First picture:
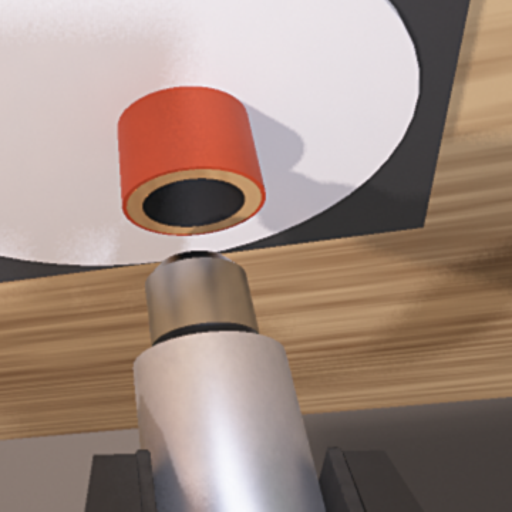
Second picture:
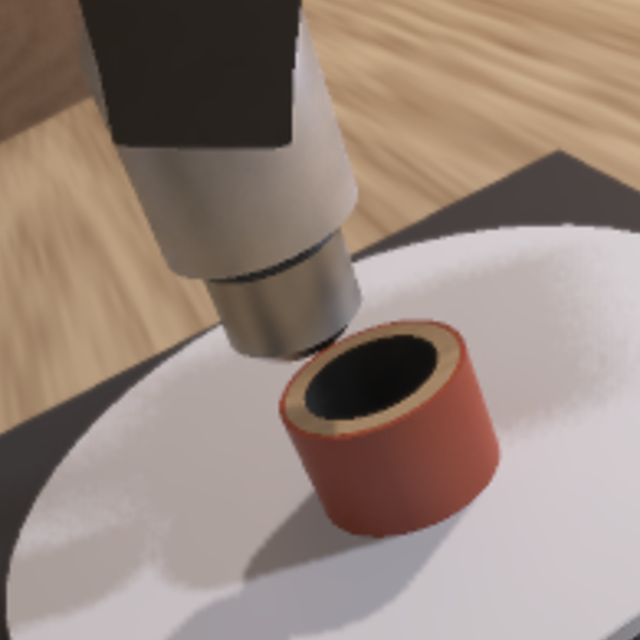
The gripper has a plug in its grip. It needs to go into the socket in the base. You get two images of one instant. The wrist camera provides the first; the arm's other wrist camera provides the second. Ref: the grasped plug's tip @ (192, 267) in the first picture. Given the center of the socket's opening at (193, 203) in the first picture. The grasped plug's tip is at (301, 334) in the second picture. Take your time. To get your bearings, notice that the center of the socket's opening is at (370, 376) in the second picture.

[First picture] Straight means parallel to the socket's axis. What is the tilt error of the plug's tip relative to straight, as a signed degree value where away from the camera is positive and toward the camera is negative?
+3°

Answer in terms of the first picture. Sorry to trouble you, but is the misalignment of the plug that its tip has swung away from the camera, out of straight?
Yes

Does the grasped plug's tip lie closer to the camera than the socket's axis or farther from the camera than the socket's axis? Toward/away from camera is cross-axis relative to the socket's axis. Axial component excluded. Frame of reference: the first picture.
farther

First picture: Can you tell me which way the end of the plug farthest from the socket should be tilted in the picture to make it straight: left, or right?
Left

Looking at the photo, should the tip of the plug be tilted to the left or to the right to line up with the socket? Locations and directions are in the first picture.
To the right.
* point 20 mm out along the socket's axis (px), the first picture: (212, 336)
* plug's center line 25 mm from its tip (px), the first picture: (224, 452)
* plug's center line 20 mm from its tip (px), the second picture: (240, 171)
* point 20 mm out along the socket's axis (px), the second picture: (308, 223)
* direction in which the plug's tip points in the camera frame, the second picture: [0.31, 0.71, 0.63]
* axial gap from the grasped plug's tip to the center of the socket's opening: 7.9 mm
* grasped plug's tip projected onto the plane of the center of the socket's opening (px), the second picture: (325, 390)
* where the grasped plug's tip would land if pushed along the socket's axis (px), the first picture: (186, 219)
